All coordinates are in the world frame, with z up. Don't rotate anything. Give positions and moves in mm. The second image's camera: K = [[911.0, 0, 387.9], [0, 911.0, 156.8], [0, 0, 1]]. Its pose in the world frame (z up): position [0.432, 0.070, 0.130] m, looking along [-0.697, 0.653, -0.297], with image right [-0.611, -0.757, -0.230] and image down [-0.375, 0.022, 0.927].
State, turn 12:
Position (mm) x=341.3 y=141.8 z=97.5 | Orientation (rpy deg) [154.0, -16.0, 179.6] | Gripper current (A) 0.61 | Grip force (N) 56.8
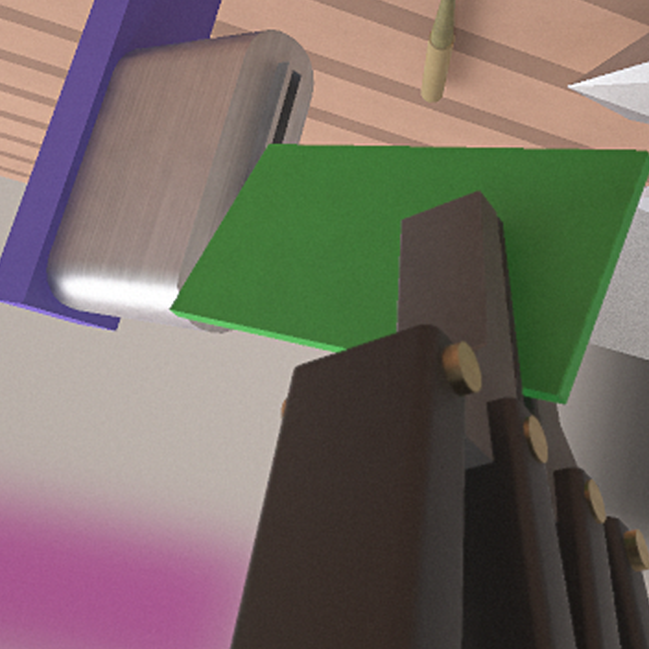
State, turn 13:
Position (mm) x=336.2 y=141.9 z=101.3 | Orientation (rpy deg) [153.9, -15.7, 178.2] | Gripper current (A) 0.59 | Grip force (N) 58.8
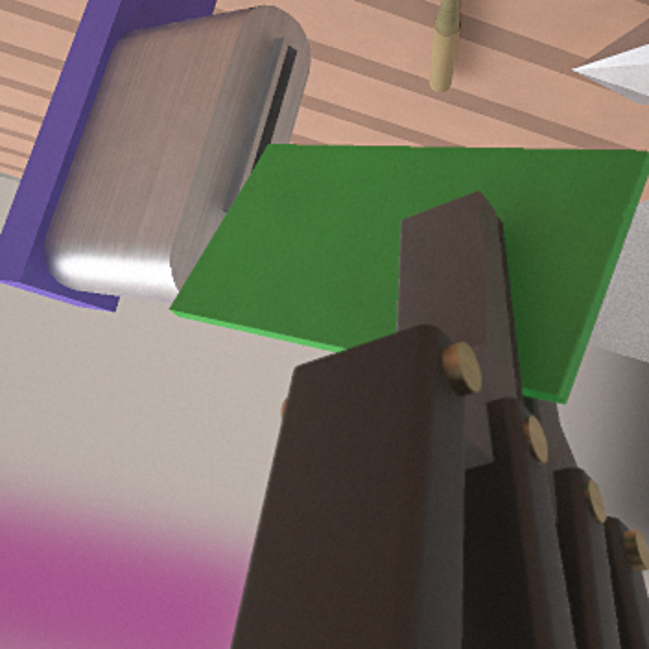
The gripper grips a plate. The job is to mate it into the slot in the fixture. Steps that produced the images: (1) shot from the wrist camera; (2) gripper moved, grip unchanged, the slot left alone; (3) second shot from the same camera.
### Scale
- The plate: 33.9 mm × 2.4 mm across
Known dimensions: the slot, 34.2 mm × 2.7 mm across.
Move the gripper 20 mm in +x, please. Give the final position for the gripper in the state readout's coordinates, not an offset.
x=356.2 y=141.9 z=101.3

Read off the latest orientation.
[153.9, -15.7, 178.2]
